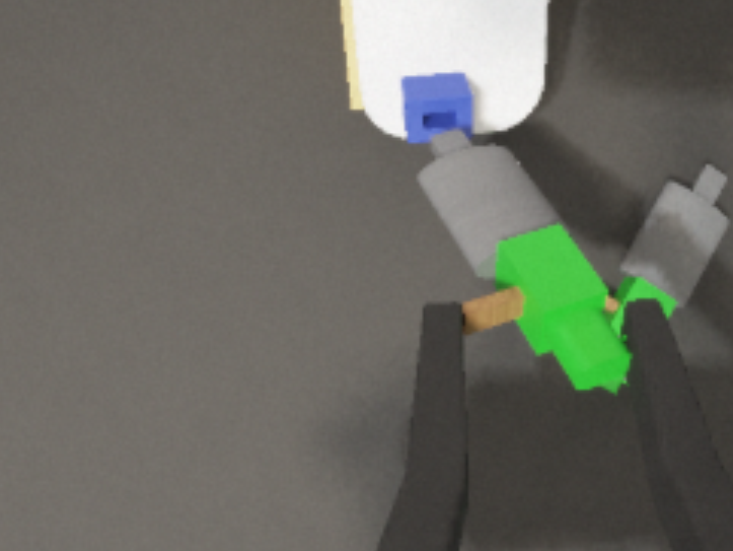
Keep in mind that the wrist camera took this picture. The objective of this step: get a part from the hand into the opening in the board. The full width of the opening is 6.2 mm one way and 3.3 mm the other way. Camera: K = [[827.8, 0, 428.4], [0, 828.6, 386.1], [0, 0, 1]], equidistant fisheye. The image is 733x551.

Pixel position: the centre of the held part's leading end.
(444, 138)
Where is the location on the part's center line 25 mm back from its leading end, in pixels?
(507, 227)
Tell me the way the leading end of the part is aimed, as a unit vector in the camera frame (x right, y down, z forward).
[-0.39, -0.76, 0.53]
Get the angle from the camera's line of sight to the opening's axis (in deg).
32
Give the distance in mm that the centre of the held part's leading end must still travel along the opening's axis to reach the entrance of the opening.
6.3 mm
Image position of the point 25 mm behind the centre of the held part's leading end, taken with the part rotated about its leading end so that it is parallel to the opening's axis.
(467, 223)
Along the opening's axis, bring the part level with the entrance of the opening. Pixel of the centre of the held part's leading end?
(439, 120)
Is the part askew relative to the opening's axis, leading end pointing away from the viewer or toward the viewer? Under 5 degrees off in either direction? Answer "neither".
toward
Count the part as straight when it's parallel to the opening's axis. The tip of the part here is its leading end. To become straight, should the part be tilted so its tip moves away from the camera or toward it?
It should be tilted so its tip moves away from the camera.
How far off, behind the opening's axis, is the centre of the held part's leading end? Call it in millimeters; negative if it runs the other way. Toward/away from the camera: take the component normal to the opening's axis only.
0.0
